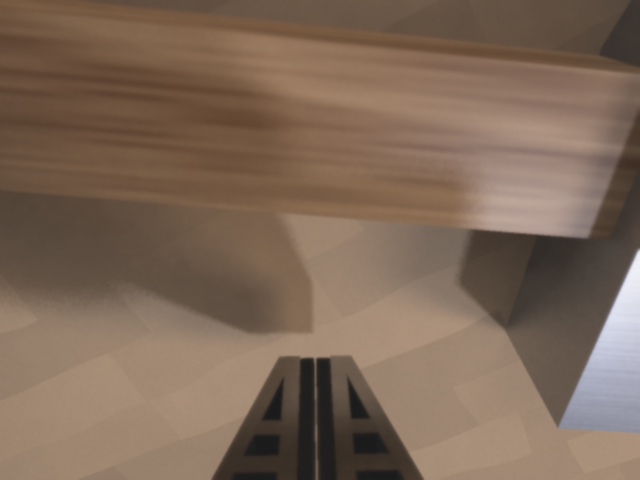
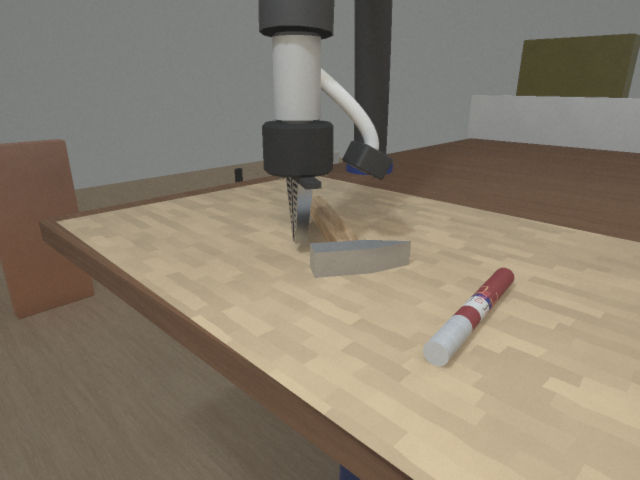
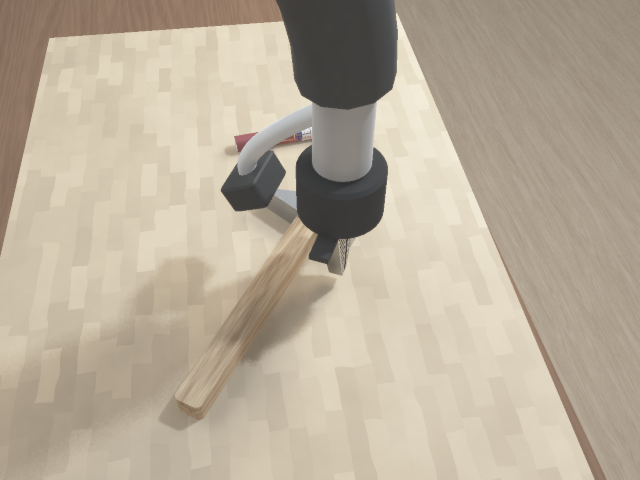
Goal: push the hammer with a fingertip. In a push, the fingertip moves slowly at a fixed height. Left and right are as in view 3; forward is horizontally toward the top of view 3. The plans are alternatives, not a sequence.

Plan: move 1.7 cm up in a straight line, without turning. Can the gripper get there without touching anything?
Yes

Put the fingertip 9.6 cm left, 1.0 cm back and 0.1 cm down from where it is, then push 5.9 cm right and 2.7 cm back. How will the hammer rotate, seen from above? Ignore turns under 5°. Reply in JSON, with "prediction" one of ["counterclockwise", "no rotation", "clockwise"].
{"prediction": "counterclockwise"}

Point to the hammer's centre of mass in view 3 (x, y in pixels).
(310, 225)

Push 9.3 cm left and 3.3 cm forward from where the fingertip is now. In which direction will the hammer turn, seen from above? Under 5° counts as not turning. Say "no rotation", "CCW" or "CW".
CW

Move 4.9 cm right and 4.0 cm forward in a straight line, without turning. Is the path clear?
Yes

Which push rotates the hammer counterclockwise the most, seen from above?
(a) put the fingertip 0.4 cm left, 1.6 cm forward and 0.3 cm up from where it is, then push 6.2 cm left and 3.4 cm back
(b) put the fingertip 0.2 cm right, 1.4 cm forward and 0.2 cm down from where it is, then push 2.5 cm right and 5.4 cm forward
(b)

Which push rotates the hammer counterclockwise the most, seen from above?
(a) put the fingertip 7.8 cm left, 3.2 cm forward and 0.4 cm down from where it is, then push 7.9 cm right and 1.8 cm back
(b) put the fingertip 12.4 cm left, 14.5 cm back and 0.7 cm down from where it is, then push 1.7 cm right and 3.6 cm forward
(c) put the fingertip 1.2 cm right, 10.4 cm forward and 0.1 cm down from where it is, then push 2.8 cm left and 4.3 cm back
(a)

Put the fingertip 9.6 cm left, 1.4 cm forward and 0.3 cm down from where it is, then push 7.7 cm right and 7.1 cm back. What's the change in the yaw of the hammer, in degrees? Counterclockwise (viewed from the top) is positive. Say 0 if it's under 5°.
35

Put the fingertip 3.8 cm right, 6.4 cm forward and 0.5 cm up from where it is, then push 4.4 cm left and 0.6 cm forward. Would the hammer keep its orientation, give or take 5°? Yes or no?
Yes

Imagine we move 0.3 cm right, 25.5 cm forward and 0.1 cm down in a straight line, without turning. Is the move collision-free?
No
